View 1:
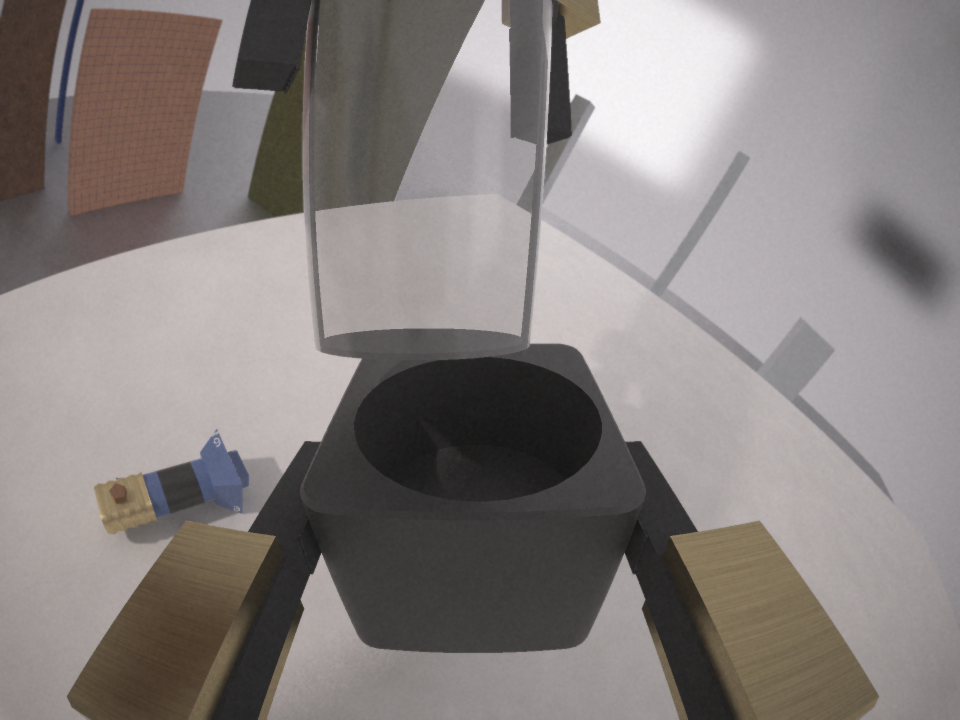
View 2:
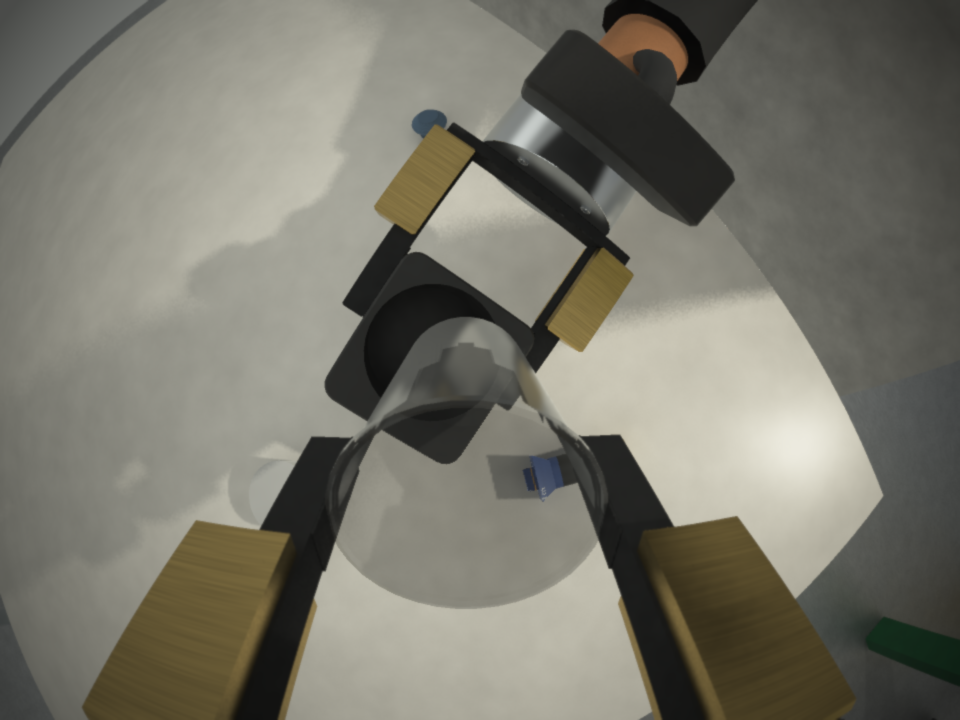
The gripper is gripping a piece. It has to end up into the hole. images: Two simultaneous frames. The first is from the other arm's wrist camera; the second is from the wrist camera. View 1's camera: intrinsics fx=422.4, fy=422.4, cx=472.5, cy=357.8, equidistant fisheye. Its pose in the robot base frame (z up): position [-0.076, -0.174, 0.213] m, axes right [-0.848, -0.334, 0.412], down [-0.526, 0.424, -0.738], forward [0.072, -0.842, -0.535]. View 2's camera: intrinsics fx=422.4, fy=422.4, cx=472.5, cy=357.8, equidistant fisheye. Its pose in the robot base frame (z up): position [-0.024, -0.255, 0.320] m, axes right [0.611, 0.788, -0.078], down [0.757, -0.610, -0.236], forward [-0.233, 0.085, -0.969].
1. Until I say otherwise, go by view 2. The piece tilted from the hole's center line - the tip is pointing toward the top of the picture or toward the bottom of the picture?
up
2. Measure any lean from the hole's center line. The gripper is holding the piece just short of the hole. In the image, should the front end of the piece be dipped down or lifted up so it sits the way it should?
down
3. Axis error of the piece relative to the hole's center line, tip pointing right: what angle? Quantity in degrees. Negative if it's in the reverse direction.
10
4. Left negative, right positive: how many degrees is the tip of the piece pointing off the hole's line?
10°
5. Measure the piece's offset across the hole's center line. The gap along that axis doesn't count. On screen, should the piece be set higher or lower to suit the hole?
higher
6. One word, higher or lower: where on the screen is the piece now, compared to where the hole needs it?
lower
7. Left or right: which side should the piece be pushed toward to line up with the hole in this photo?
left
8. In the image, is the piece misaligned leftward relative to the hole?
No
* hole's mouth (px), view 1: (478, 411)
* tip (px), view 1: (422, 342)
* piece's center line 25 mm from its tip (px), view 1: (422, 226)
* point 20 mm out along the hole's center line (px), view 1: (478, 333)
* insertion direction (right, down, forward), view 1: [0.00, 0.89, 0.45]
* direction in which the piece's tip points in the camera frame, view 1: [-0.01, 0.99, 0.16]
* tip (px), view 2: (465, 375)
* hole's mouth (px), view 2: (433, 353)
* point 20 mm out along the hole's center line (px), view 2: (439, 359)
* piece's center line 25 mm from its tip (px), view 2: (465, 405)
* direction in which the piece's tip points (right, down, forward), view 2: [-0.02, -0.36, 0.93]
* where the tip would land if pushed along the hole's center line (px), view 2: (457, 368)
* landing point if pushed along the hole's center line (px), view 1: (426, 412)
